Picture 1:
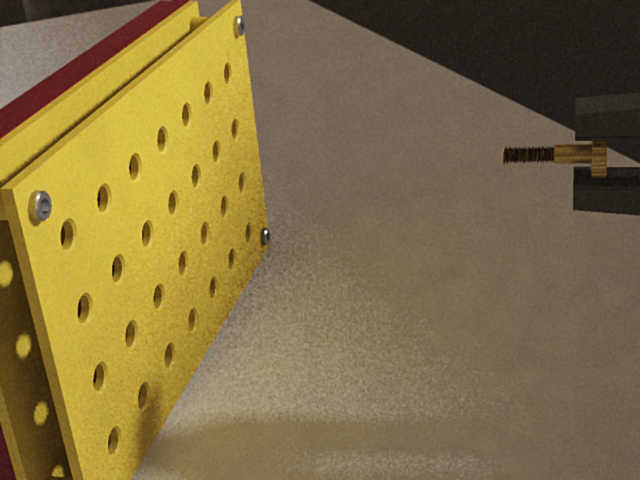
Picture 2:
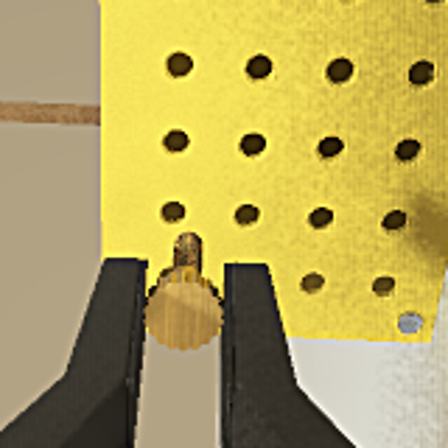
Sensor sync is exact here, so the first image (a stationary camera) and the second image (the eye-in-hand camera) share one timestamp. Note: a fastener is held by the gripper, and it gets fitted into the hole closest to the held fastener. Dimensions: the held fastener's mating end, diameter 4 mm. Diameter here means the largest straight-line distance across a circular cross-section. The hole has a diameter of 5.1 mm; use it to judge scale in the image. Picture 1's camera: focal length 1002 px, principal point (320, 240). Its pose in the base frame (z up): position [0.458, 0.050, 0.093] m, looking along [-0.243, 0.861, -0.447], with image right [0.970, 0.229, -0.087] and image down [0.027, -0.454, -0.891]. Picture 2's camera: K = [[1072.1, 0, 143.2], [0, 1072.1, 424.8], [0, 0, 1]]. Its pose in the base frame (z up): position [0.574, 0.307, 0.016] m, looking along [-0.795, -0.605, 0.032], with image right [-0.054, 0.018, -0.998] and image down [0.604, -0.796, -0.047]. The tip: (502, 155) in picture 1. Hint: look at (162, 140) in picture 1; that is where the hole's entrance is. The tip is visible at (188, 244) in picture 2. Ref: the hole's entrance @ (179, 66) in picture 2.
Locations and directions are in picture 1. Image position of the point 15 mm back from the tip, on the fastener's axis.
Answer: (580, 153)
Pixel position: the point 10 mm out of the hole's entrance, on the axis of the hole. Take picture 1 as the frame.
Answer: (206, 140)
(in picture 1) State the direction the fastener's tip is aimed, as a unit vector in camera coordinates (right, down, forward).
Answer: [-0.98, 0.00, 0.22]
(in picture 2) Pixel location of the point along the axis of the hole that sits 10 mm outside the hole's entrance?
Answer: (178, 85)
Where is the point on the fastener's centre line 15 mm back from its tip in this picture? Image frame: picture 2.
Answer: (184, 297)
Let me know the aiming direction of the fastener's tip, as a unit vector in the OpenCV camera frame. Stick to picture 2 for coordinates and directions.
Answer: [0.07, -0.57, 0.82]
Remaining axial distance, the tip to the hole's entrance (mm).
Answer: 72.2 mm
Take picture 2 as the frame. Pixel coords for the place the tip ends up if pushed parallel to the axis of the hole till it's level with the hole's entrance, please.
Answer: (196, 64)
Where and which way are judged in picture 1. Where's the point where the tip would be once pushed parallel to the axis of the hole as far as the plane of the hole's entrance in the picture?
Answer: (166, 153)
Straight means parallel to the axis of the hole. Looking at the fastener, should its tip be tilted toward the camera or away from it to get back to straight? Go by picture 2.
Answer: toward
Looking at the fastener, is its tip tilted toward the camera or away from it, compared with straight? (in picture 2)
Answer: away
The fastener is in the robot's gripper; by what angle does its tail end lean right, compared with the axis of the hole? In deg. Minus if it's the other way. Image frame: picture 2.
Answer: -1
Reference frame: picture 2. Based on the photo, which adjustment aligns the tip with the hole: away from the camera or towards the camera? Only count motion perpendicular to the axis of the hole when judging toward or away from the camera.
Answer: Away
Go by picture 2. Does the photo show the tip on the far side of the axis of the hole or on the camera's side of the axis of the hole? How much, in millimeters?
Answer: Camera's side, 0.6 mm
